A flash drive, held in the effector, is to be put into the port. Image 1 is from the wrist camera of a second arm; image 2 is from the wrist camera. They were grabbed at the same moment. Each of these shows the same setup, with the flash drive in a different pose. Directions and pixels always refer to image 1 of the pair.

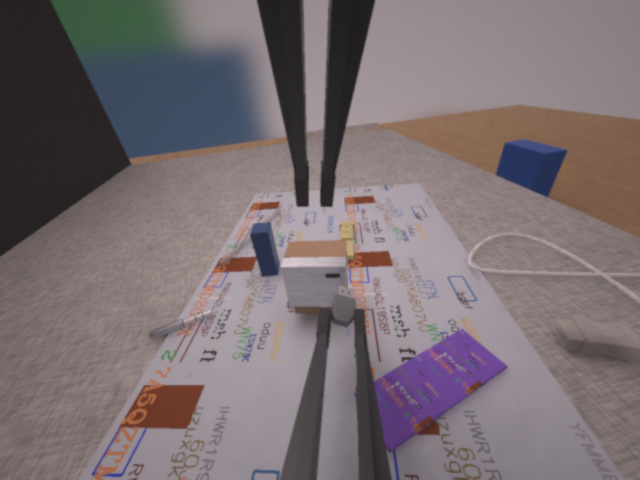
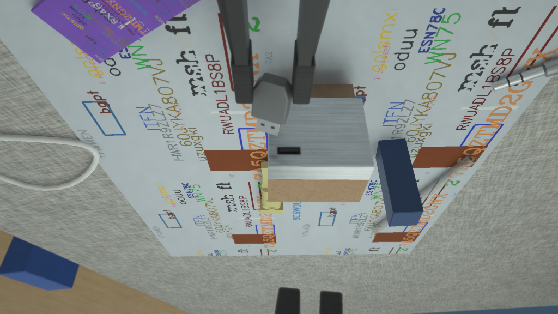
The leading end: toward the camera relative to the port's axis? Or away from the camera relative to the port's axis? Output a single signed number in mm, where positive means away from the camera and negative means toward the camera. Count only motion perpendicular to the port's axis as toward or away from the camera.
3.8

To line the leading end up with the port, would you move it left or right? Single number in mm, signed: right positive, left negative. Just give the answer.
-11.5

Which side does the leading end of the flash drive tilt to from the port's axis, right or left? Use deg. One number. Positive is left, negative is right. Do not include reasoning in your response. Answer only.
-5

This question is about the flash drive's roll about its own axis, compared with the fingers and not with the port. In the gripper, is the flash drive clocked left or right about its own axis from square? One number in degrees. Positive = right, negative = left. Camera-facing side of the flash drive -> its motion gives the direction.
16

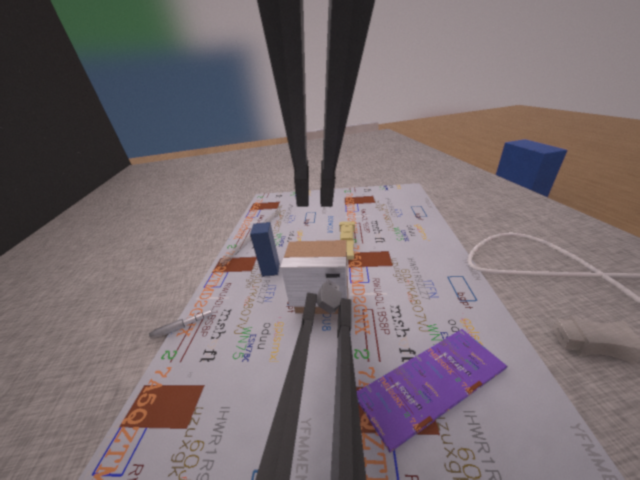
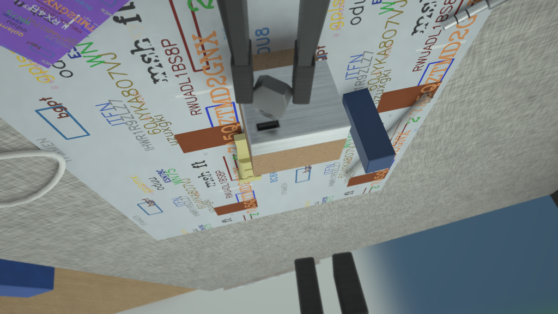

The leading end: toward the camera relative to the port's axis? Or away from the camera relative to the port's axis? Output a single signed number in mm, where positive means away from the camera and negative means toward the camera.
2.2

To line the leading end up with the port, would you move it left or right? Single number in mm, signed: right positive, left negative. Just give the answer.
-0.4

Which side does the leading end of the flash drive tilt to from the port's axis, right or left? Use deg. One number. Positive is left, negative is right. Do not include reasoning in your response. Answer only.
-5

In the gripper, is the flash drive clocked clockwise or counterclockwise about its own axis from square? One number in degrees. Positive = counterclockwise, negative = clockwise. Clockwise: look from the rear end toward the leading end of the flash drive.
-22
